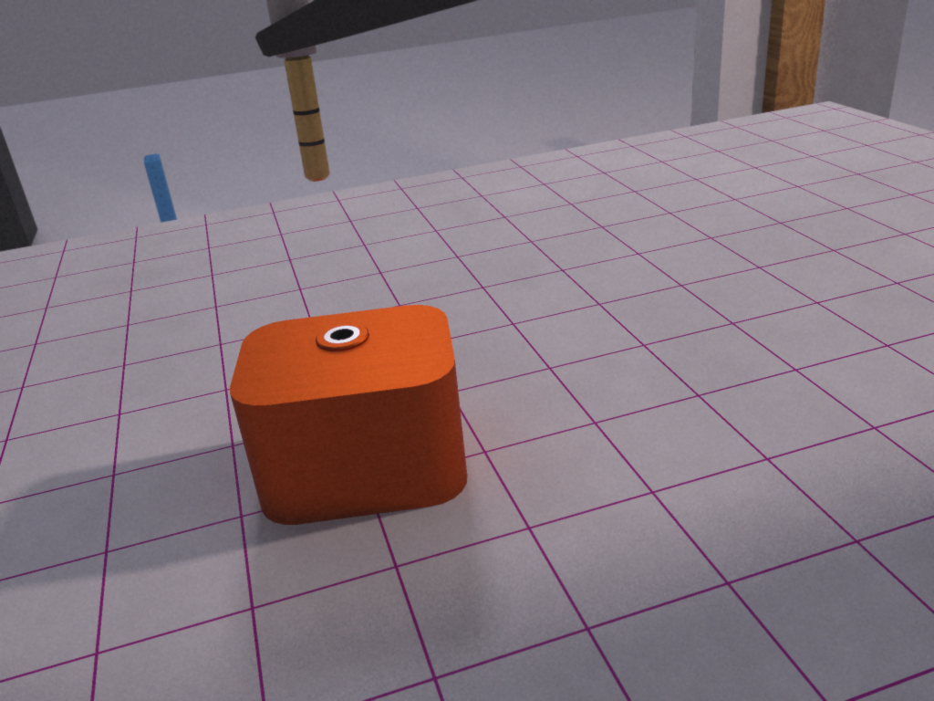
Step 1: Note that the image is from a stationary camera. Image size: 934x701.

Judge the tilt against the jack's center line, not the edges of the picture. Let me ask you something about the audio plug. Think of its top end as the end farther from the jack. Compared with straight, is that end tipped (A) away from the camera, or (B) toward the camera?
A
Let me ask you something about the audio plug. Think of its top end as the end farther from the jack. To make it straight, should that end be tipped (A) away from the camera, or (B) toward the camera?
B
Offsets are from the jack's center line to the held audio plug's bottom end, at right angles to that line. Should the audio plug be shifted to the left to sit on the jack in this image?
Yes
